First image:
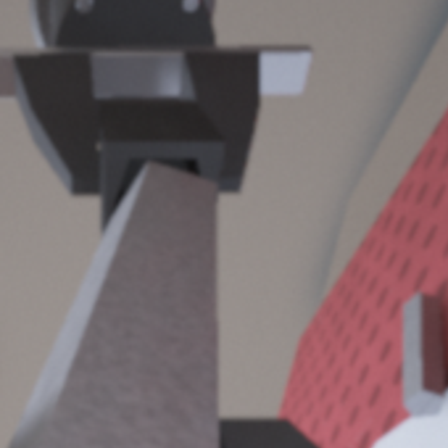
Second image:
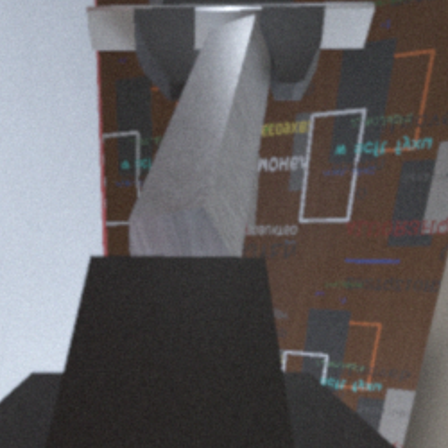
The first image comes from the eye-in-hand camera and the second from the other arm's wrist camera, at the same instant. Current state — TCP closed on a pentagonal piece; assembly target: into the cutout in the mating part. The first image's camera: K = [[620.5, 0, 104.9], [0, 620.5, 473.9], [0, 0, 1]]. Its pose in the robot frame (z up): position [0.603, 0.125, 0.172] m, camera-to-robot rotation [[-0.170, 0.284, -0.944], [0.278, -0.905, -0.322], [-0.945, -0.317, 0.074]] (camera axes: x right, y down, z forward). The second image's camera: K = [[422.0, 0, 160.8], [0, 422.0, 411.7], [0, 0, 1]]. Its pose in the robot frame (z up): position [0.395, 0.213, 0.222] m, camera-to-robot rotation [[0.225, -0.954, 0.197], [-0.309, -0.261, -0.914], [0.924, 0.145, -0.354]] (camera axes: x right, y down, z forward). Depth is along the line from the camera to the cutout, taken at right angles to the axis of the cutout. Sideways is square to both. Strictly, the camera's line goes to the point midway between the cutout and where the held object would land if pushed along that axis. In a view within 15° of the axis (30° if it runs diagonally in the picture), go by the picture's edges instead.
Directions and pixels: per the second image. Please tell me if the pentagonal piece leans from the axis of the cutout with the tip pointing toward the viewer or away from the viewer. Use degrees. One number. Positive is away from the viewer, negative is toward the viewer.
+1.7

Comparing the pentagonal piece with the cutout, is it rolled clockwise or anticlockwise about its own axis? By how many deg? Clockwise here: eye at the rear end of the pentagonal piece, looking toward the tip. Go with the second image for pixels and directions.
clockwise, 14.6°

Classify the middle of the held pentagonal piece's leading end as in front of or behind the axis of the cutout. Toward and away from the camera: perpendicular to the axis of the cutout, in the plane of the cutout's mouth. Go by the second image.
in front

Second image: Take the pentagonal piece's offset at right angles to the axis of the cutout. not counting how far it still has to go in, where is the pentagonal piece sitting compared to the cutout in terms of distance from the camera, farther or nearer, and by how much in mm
nearer, 2.2 mm

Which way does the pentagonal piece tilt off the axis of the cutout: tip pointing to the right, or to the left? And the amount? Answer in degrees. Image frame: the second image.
left, 9.1°

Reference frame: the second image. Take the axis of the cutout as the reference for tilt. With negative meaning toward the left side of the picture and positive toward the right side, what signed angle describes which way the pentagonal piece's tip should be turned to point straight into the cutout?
+9.1°
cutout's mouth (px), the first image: (160, 207)
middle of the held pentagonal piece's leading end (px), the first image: (167, 220)
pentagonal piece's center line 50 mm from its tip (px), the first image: (149, 305)
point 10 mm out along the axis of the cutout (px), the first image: (163, 219)
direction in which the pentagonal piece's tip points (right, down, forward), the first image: [0.14, -0.61, 0.78]
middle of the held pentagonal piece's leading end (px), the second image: (178, 259)
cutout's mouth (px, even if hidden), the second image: (176, 322)
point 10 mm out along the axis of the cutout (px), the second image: (177, 290)
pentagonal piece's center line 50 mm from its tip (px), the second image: (210, 149)
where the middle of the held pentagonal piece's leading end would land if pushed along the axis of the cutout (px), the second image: (176, 314)
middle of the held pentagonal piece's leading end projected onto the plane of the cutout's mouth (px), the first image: (160, 198)

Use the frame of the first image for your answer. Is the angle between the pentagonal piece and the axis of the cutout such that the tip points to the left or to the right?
right
